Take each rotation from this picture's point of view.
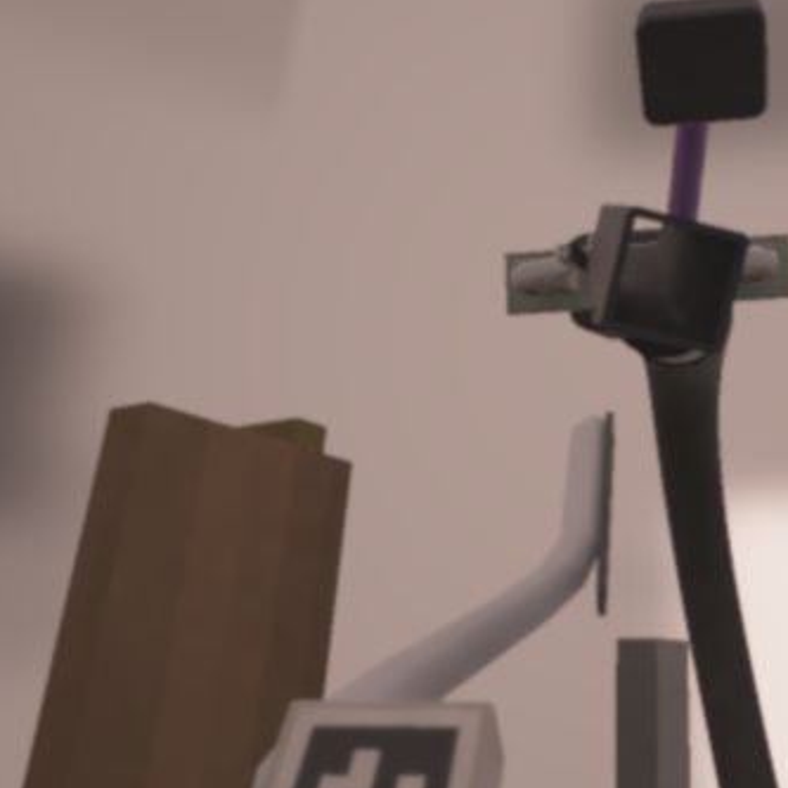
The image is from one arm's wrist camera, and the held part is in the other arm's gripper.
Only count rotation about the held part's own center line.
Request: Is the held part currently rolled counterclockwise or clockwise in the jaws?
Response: Clockwise
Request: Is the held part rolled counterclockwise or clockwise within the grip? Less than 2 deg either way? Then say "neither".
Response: Clockwise
